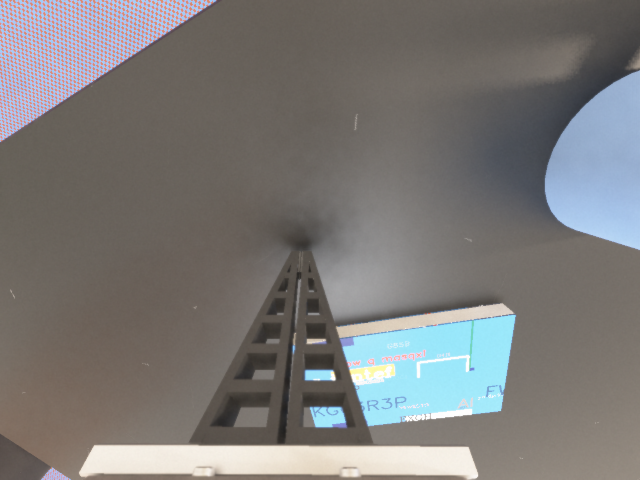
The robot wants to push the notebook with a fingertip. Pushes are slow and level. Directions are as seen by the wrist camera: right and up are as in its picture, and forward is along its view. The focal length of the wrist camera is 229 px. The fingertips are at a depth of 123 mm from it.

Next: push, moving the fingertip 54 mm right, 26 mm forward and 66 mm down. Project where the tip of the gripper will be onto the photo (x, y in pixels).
(388, 354)

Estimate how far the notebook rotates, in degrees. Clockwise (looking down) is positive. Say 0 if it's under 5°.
0
